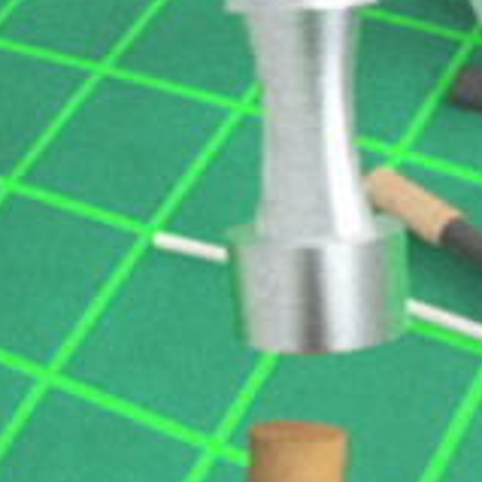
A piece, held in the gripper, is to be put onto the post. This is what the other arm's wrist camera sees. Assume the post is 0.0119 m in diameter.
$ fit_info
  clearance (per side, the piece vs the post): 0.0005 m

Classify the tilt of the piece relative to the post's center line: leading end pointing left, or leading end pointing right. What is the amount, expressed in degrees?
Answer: Right, 7 degrees
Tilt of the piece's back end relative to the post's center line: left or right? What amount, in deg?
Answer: Left, 7 degrees
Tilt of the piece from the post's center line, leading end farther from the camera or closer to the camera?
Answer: Farther
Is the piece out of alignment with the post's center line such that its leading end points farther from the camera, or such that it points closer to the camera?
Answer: Farther
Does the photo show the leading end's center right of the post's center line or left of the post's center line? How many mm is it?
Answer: Right, 2.0 mm
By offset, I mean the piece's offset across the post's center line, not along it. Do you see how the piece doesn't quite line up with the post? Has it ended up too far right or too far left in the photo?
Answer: It's ended up too far right.
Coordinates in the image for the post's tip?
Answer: (296, 431)
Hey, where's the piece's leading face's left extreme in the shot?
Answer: (232, 333)
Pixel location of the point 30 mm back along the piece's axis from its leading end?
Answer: (304, 80)
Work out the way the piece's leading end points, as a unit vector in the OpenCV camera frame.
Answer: [0.07, 0.93, 0.37]
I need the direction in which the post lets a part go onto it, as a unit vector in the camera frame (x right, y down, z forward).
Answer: [-0.06, 0.97, 0.25]
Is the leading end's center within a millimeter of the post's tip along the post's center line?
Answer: No
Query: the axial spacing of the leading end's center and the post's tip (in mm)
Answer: 12.6 mm
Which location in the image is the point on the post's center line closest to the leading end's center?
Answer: (303, 329)
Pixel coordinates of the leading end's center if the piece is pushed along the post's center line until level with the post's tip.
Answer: (313, 430)
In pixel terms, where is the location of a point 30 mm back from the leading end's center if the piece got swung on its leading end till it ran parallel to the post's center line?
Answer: (337, 80)
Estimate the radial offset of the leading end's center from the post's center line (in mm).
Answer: 2.3 mm
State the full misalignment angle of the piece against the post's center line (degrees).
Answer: 10 degrees
